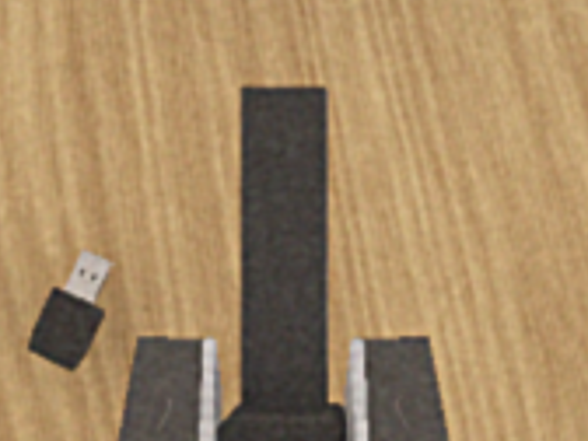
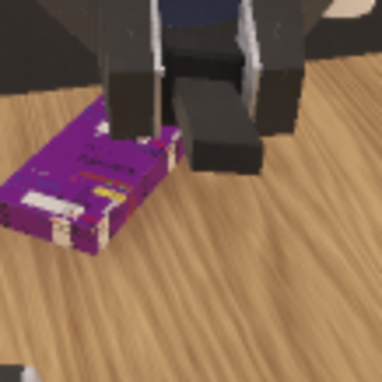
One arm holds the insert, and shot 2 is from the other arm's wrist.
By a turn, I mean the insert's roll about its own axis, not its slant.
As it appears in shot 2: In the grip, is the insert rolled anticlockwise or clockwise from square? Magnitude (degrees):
Clockwise, 7°
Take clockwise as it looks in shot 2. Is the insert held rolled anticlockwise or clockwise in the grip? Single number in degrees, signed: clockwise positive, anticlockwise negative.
7
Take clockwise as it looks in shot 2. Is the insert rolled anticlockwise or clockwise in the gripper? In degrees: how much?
Clockwise, 7°
